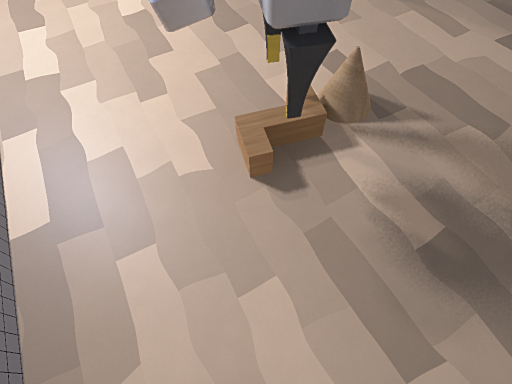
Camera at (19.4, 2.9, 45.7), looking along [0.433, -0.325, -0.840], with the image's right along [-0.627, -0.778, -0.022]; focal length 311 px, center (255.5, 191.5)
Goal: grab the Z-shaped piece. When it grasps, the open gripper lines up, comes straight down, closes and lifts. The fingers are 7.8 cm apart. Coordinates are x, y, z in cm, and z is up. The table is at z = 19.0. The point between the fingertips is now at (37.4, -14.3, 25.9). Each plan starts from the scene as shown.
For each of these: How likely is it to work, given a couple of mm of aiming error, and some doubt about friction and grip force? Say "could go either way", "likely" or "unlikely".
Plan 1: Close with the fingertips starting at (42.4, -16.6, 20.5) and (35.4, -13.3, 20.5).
likely
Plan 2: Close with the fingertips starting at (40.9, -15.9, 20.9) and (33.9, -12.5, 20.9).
likely
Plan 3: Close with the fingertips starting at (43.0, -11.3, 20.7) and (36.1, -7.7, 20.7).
unlikely
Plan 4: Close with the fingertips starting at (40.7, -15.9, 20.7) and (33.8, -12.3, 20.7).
likely
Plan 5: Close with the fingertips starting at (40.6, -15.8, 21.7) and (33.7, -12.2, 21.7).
likely
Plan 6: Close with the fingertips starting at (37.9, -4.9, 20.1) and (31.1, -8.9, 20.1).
unlikely
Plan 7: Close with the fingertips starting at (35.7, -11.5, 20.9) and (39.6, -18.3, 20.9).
unlikely
